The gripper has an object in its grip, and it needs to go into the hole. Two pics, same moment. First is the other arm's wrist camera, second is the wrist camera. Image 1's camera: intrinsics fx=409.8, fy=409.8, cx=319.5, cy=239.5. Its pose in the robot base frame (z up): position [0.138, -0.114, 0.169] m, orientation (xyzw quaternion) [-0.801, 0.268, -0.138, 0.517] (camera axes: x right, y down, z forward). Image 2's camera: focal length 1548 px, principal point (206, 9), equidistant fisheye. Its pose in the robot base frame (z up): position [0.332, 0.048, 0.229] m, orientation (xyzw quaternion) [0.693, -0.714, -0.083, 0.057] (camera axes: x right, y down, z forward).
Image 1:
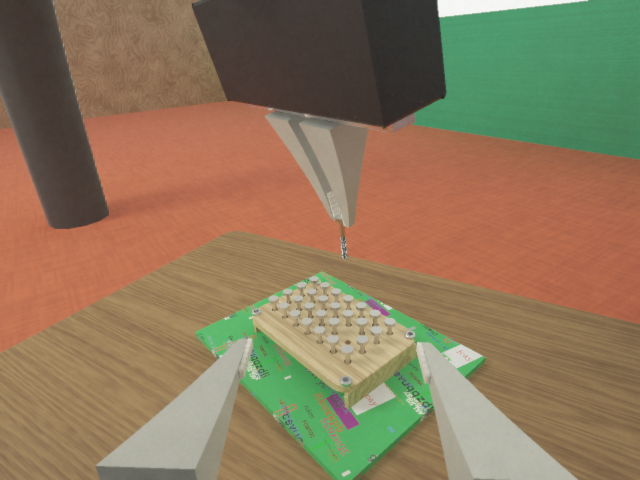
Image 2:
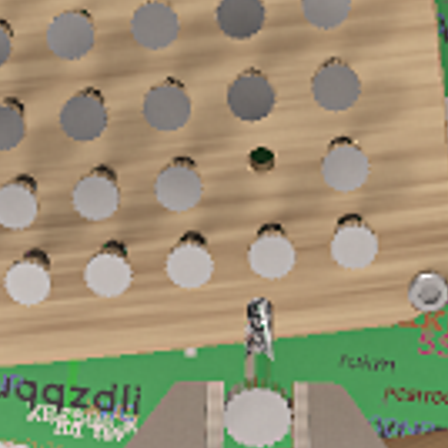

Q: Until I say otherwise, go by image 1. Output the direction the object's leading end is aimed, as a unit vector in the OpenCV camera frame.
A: [0.11, 0.88, 0.45]

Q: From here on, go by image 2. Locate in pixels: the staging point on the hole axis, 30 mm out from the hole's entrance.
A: (261, 224)

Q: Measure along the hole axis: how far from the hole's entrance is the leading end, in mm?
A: 60 mm

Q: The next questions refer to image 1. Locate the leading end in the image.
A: (345, 258)

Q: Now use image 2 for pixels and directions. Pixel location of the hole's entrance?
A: (261, 160)

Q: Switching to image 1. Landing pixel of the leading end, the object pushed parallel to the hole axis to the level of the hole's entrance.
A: (347, 341)

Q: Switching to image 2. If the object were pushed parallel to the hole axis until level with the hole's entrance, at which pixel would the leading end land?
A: (260, 160)

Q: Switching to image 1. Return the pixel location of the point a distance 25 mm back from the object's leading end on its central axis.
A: (341, 218)

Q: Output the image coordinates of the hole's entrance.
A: (348, 341)

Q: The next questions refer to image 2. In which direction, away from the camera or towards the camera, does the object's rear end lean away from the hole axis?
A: away

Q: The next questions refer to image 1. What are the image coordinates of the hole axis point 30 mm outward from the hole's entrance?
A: (346, 302)

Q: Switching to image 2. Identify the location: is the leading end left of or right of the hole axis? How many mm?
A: 0 mm

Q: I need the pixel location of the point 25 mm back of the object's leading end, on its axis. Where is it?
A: (257, 413)

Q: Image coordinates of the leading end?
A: (259, 307)
